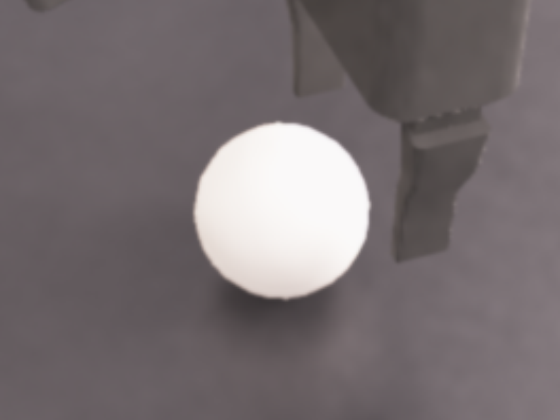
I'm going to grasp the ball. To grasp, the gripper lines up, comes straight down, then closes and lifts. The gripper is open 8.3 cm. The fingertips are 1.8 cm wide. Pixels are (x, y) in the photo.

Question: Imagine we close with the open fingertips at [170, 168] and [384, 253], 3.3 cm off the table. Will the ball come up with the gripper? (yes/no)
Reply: yes
